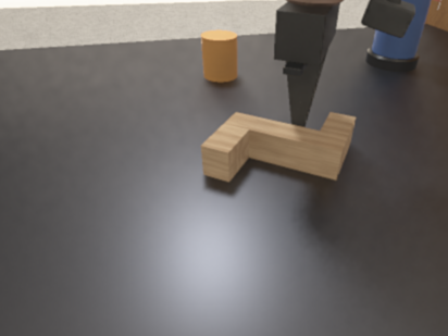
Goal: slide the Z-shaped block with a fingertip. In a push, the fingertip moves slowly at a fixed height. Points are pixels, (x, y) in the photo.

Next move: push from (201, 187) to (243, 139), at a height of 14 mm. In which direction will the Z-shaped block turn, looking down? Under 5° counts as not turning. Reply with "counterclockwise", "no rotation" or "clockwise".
clockwise
